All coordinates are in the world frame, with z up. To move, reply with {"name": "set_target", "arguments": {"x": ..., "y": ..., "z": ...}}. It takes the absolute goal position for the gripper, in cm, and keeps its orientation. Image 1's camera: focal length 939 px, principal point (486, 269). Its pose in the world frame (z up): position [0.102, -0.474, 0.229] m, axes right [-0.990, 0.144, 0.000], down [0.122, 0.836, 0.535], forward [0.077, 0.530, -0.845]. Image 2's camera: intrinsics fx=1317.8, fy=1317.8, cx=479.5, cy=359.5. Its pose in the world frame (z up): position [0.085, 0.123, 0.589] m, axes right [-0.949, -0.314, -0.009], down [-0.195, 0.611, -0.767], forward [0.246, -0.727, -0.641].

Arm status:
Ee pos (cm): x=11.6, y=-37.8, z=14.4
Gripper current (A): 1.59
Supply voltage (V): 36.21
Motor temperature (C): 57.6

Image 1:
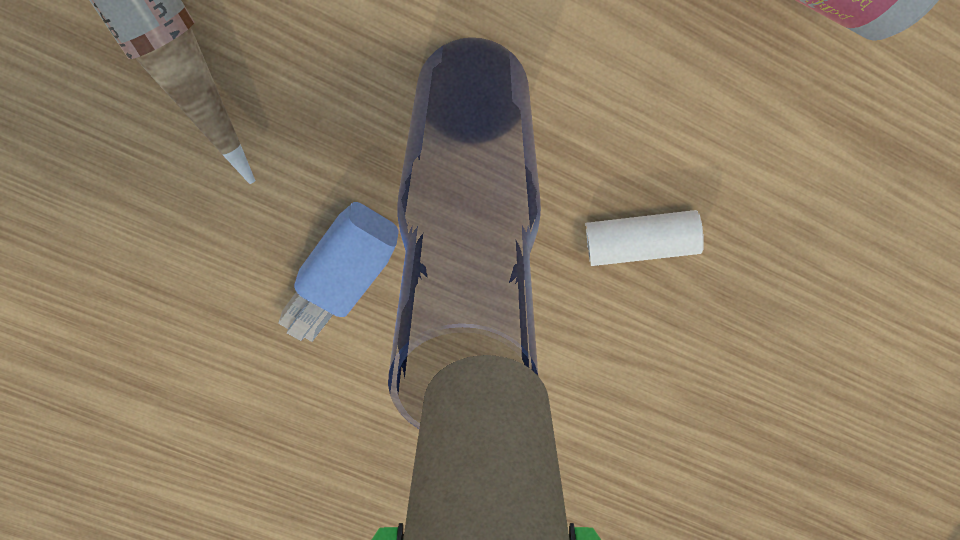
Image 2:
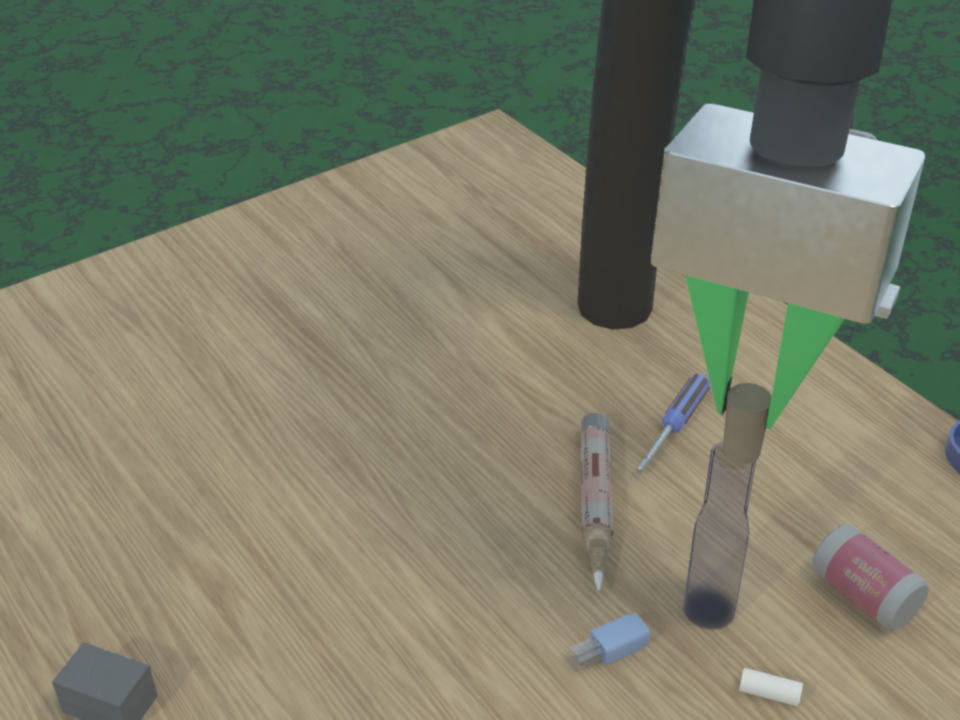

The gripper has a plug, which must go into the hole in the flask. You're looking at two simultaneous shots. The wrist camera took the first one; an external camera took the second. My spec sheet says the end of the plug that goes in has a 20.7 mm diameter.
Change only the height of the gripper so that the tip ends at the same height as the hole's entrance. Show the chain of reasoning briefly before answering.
Now at x=11.6, y=-37.8, z=14.4
Move by x=0.0, y=0.0, z=-0.4
x: 11.6 + 0.0 = 11.6
y: -37.8 + 0.0 = -37.8
z: 14.4 - 0.4 = 14.0
Answer: {"name": "set_target", "arguments": {"x": 11.6, "y": -37.8, "z": 14.0}}
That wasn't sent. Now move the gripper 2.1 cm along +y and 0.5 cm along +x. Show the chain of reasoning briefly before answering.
Now at x=11.6, y=-37.8, z=14.4
Move by x=0.5, y=2.1, z=0.0
x: 11.6 + 0.5 = 12.1
y: -37.8 + 2.1 = -35.7
z: 14.4 + 0.0 = 14.4
Answer: {"name": "set_target", "arguments": {"x": 12.1, "y": -35.7, "z": 14.4}}
